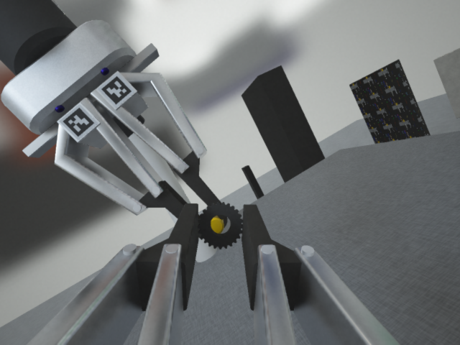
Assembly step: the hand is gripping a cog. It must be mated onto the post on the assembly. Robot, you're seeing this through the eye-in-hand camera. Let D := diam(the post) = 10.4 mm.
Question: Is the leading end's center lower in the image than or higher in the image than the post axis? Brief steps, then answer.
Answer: Leading end at x=220, y=223, post at x=215, y=226
Gap along the axis ≈ 10.1 mm
Pushed straight on, it lands at x=220, y=222
Its miss has a component of 4.3 px toward the top of the picture
Scale that way ≈ 1.66 px/mm
Offset = 4.3 / 1.66 = 2.6 mm
Final answer: higher
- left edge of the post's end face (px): x=208, y=226
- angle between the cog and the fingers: 26°
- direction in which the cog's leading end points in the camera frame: [-0.04, 0.11, 0.99]
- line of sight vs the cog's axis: 6°
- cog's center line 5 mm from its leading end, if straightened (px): x=220, y=224
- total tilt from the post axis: 2°
